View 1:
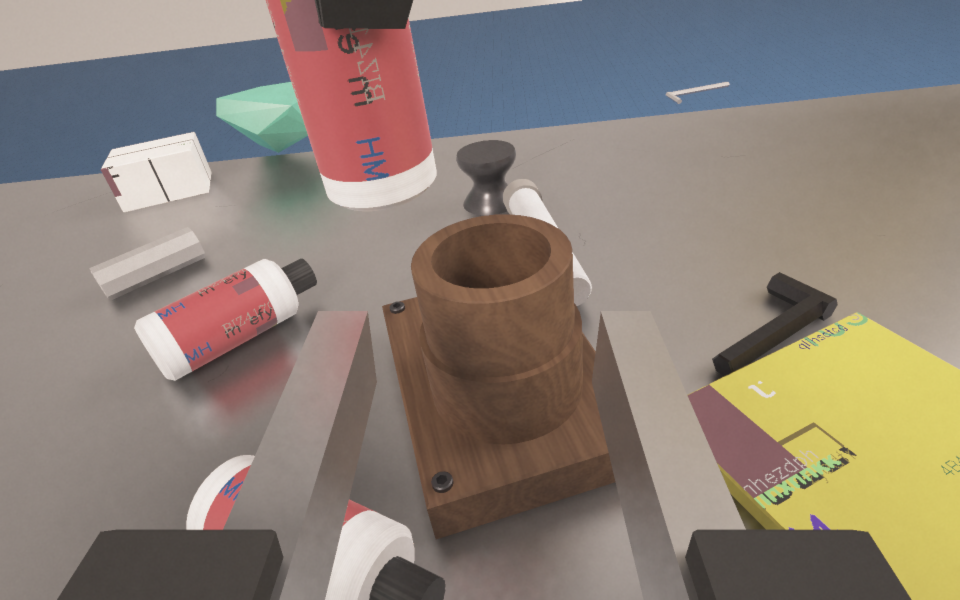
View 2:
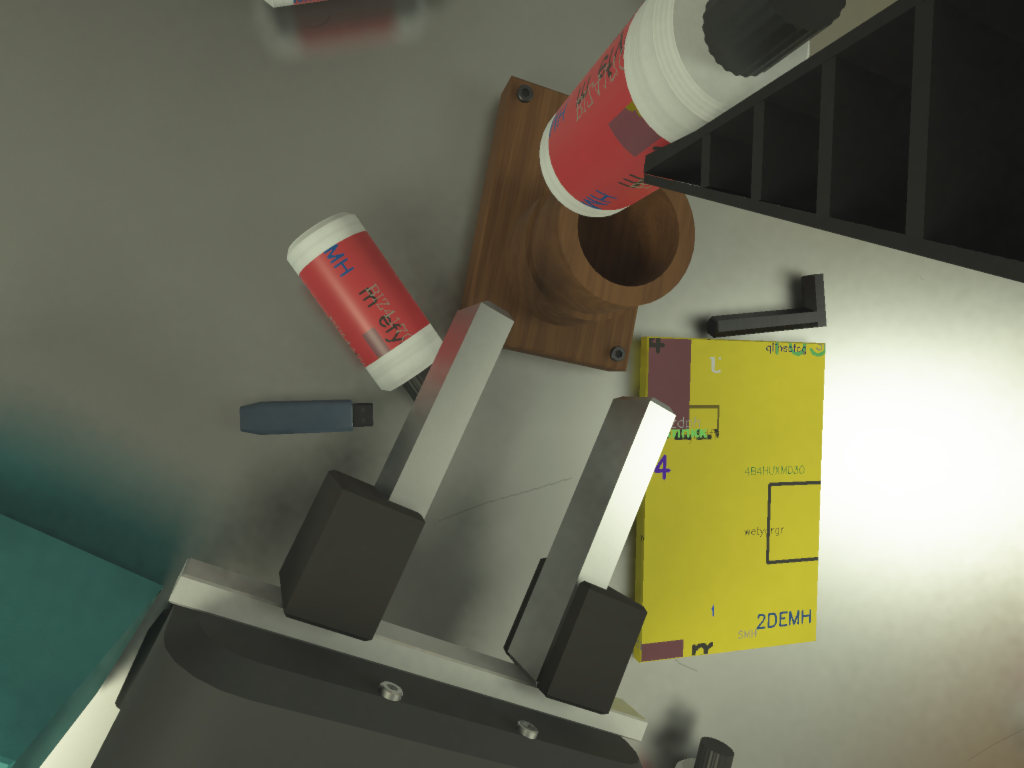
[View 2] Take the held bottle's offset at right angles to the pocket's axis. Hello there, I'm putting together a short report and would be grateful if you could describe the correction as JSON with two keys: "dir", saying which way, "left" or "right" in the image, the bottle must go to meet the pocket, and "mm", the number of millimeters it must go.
{"dir": "right", "mm": 21.6}
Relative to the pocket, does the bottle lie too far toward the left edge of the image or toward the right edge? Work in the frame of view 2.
It lies too far toward the left edge.
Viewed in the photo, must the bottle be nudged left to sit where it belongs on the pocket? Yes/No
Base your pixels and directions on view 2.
No
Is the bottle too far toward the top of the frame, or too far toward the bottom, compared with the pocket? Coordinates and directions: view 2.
Too far toward the top
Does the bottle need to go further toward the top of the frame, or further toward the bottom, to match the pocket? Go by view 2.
Further toward the bottom
